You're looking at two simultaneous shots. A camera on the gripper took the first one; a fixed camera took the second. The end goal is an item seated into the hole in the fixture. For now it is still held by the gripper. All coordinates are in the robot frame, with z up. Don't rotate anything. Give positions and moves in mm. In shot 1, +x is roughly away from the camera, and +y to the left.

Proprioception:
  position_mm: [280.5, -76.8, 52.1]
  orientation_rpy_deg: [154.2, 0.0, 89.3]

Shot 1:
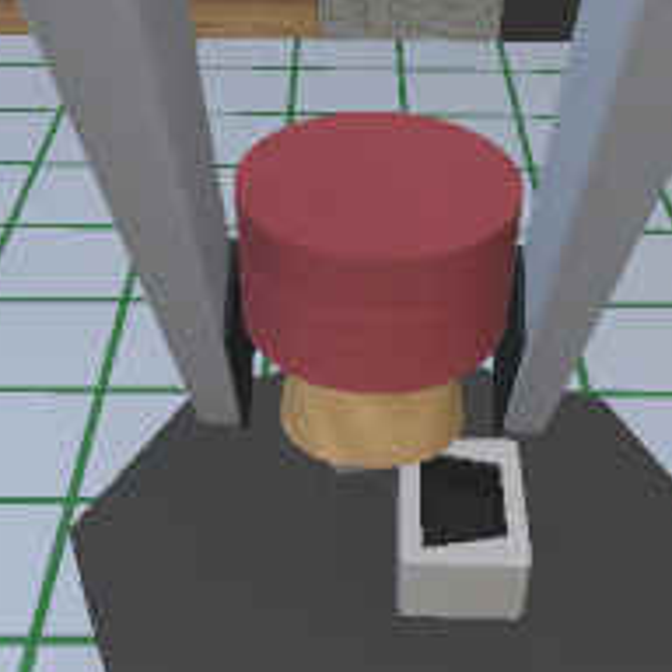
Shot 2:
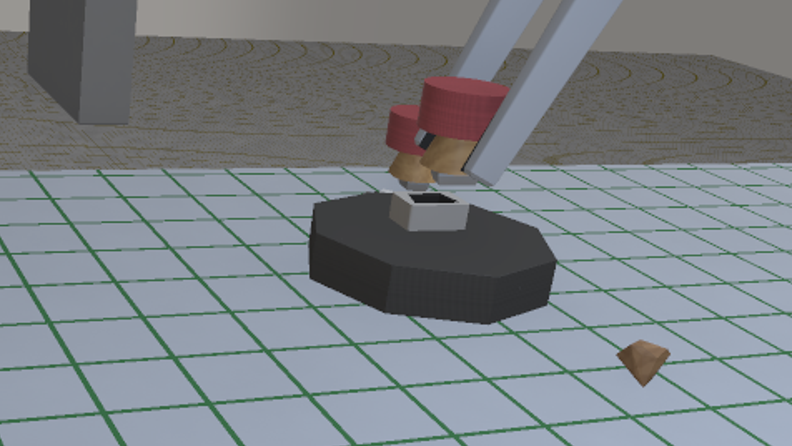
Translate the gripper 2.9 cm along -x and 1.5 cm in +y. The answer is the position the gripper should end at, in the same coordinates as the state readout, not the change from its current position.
[251.5, -61.8, 52.1]

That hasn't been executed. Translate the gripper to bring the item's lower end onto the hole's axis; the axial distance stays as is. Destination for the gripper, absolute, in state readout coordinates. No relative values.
[280.1, -91.3, 52.1]
